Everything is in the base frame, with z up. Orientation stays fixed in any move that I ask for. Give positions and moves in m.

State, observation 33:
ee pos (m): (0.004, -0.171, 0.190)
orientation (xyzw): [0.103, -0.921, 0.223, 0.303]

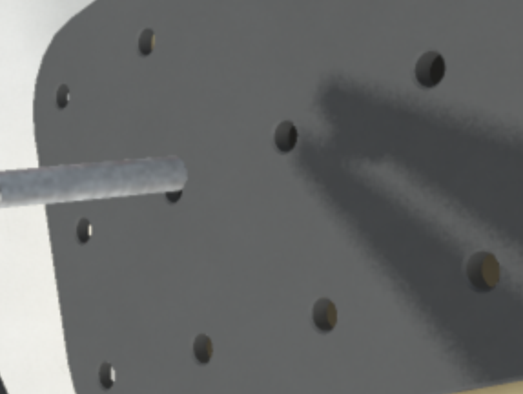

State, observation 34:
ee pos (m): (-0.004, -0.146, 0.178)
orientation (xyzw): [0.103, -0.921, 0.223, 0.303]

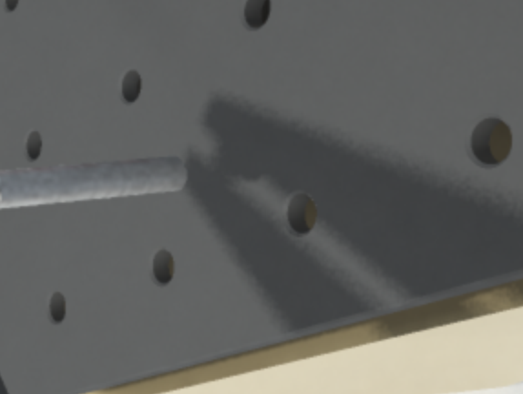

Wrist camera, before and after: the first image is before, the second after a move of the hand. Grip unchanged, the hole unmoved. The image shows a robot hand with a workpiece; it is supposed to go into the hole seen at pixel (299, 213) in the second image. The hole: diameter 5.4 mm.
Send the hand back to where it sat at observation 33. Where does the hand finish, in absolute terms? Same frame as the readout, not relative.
(0.004, -0.171, 0.190)
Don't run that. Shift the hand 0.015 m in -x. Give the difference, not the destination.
(-0.015, 0.000, 0.000)
